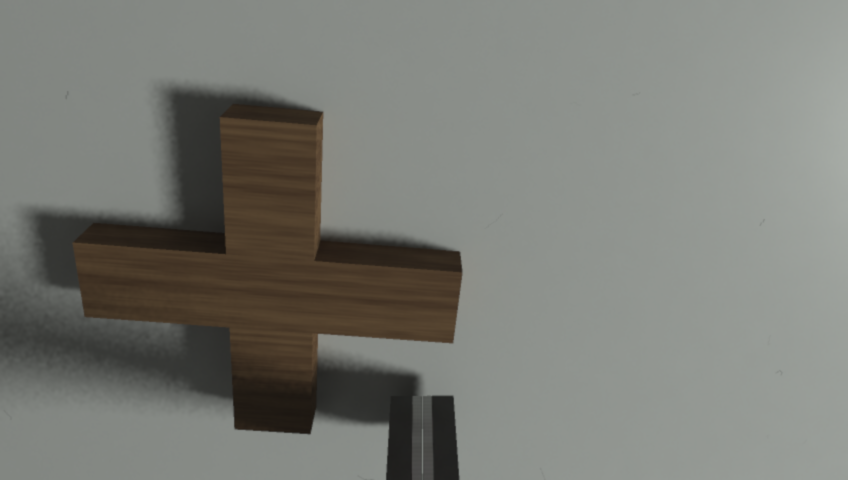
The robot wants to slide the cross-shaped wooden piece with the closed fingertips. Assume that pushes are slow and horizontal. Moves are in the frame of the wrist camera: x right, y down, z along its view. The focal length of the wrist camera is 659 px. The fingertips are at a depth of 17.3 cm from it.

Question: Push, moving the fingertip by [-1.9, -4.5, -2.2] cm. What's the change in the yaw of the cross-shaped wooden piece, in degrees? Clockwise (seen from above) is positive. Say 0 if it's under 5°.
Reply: -33
